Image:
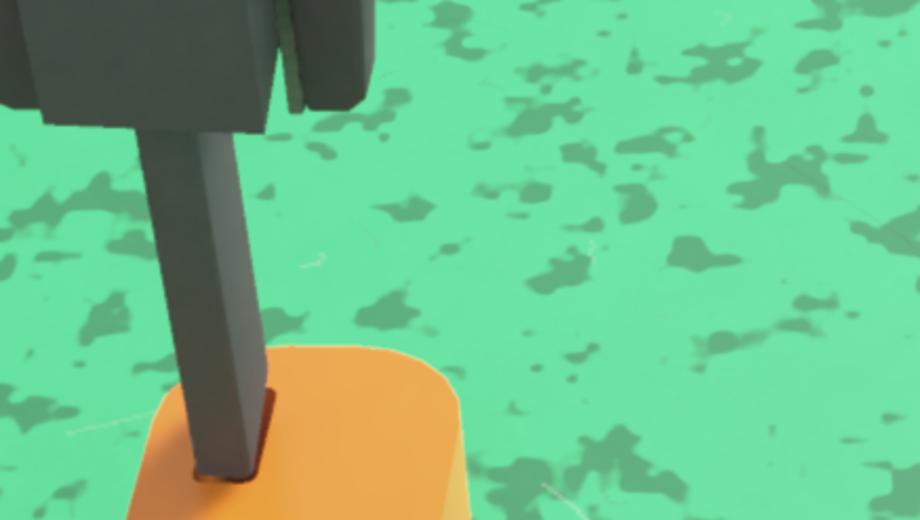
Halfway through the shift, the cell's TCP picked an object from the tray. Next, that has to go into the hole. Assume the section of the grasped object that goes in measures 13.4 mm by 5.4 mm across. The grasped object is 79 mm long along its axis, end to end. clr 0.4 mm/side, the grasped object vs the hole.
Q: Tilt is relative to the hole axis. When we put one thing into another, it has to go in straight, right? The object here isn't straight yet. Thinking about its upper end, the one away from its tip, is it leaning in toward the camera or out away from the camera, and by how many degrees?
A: In toward the camera, 16 degrees.
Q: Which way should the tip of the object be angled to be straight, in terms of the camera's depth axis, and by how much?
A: Toward the camera, 16°
